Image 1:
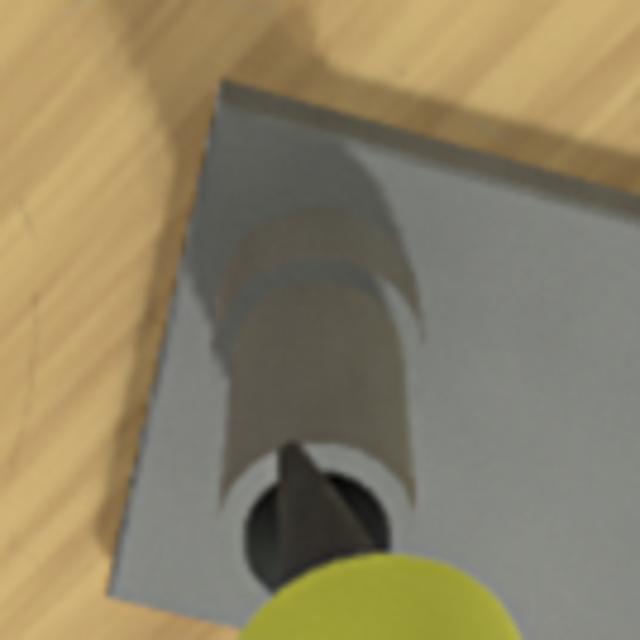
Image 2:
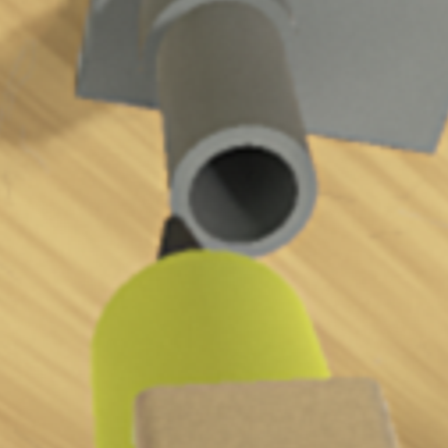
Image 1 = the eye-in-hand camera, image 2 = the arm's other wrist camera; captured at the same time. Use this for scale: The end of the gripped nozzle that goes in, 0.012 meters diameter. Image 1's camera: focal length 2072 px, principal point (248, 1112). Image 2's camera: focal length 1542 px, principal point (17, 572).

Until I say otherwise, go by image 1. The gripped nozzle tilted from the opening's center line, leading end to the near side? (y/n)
Yes

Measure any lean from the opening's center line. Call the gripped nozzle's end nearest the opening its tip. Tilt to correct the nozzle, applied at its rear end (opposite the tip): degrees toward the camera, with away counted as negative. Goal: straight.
2°

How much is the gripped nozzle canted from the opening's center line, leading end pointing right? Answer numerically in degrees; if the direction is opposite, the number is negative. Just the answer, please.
-9

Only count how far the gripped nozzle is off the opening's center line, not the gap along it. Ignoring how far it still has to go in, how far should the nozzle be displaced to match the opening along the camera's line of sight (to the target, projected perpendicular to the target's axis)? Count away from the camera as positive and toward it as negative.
+8.1 mm

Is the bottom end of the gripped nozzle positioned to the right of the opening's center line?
No

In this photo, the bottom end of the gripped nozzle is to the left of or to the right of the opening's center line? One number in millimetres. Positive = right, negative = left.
-2.2
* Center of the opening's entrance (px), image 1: (317, 540)
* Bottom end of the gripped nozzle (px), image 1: (291, 455)
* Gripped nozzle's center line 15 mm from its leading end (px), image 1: (321, 545)
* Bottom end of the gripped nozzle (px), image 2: (174, 224)
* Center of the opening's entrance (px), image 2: (243, 195)
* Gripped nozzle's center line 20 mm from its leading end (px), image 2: (187, 290)
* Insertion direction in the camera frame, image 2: [0.03, -0.66, 0.75]
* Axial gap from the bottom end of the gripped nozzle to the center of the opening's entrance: 1.5 mm
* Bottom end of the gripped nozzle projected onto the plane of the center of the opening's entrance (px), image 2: (173, 217)
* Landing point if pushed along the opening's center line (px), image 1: (291, 447)
